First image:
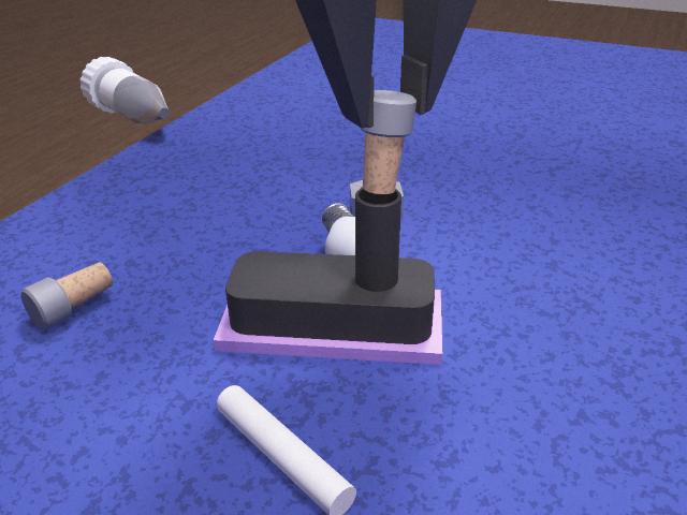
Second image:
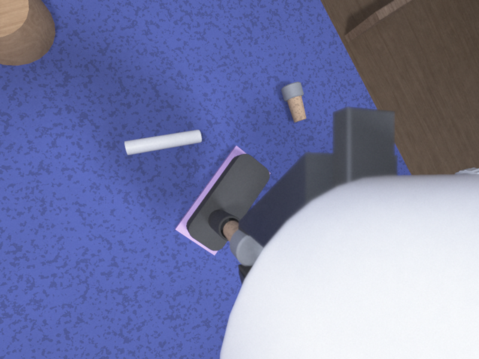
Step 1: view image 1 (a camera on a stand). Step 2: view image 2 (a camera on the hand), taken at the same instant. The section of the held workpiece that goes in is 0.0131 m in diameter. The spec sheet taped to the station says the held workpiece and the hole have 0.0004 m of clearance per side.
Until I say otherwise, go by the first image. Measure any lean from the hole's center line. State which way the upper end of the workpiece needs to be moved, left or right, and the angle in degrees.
Left, 5.1 degrees

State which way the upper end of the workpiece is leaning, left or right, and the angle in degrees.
Right, 5.1 degrees

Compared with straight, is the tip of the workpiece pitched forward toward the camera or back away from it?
The tip is pitched forward toward the camera.

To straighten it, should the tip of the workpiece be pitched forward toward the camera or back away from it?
The tip should be pitched back away from the camera.

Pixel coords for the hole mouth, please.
[378, 194]

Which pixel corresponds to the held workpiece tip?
[378, 188]

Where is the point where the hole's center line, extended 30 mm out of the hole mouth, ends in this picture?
[379, 114]

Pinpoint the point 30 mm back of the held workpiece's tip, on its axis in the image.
[388, 103]

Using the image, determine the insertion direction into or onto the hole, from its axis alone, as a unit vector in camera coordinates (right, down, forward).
[0.01, 0.83, 0.55]

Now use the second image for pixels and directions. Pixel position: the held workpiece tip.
[231, 229]

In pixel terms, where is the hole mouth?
[231, 228]

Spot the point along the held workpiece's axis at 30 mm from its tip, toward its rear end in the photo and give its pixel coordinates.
[251, 248]

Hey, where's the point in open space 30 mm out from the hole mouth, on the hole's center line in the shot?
[245, 238]

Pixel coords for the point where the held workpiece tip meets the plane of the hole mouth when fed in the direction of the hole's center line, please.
[230, 228]

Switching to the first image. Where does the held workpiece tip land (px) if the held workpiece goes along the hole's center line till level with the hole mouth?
[378, 195]

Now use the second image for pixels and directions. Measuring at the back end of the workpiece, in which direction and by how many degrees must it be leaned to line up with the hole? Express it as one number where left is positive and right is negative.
+5.0°
